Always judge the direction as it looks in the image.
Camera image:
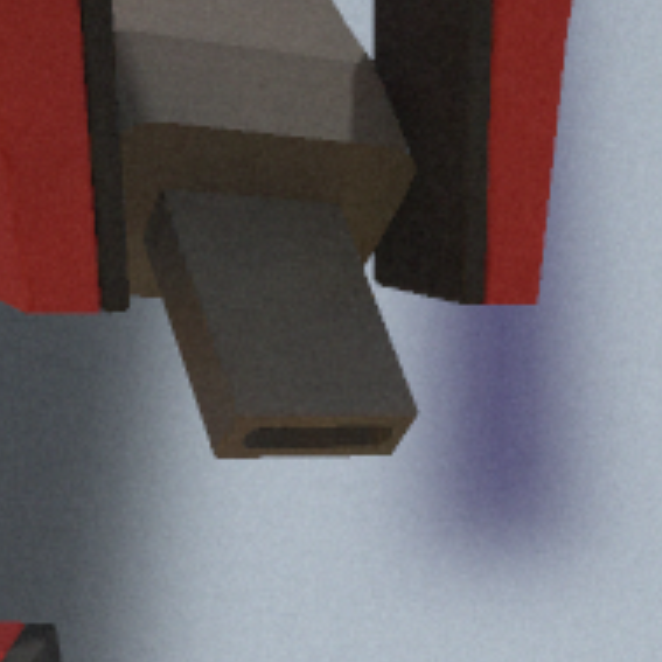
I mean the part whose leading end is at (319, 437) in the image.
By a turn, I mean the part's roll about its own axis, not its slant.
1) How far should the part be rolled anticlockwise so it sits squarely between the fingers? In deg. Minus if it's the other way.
5
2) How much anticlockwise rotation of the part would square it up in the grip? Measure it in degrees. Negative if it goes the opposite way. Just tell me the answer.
5
